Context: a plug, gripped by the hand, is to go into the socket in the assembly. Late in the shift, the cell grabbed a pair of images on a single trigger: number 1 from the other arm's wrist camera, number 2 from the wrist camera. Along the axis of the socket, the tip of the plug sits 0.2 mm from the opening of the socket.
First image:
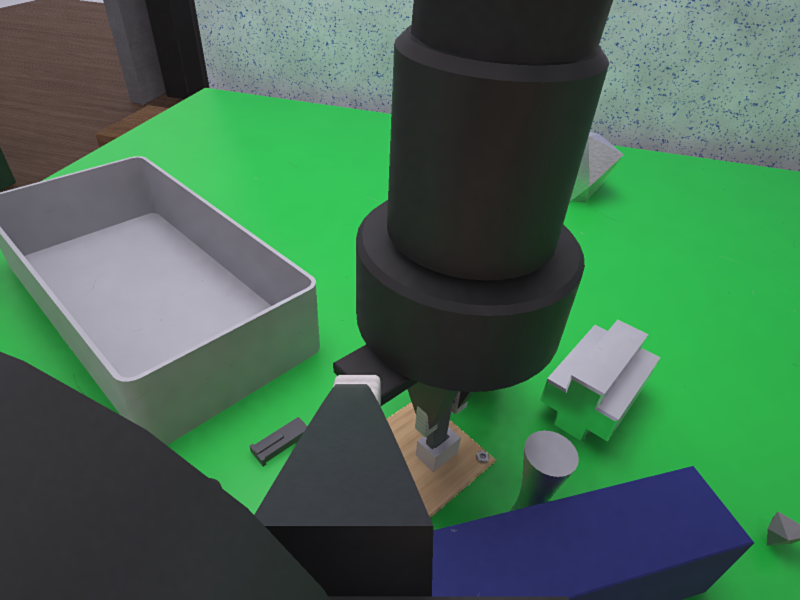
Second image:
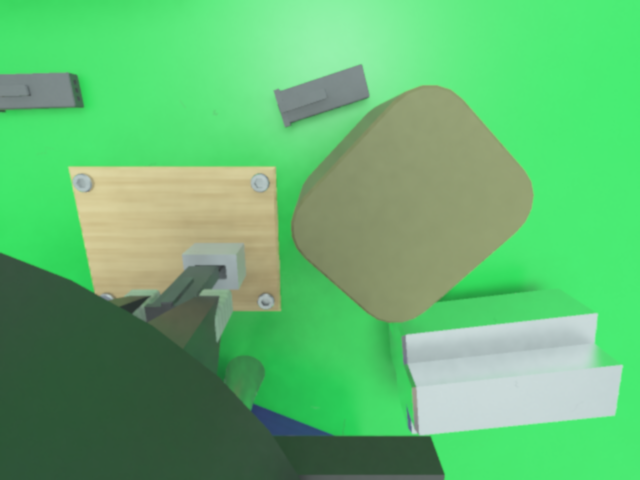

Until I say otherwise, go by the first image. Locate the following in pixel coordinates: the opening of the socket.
(439, 439)

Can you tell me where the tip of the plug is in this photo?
(435, 441)

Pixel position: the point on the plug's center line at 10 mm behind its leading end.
(438, 429)

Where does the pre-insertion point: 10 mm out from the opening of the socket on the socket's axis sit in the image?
(441, 427)

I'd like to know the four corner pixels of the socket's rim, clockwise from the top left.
(427, 441), (442, 430), (450, 436), (435, 448)

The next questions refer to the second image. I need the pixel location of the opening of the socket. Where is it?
(210, 272)

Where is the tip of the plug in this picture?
(204, 272)

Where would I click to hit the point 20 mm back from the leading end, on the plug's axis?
(182, 298)

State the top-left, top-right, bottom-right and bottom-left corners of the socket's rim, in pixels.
(194, 264), (225, 264), (227, 279), (195, 279)

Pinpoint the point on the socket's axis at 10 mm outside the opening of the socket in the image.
(201, 283)

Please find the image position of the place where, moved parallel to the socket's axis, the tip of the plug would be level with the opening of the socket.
(204, 271)

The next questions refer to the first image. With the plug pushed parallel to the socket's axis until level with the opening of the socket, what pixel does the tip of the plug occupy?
(435, 441)

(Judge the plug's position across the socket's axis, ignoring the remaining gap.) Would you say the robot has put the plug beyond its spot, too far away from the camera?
No

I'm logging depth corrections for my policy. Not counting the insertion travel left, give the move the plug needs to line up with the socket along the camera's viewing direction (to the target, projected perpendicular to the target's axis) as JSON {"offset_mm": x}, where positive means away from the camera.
{"offset_mm": 1.8}

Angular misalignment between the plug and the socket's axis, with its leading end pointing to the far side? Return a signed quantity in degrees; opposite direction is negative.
0.0

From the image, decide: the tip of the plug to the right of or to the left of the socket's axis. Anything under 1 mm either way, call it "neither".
Left

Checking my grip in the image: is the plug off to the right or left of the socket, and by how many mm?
Left, 1.4 mm

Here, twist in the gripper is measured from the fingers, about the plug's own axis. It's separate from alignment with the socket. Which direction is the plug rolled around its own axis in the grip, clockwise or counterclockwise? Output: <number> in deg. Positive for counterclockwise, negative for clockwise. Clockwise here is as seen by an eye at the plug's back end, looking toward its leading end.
0.9

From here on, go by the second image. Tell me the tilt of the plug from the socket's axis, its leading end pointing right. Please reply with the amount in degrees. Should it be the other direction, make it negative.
-0.3

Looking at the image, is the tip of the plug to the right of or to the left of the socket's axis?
Left

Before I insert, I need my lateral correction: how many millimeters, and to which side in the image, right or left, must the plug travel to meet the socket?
2.3 mm, right
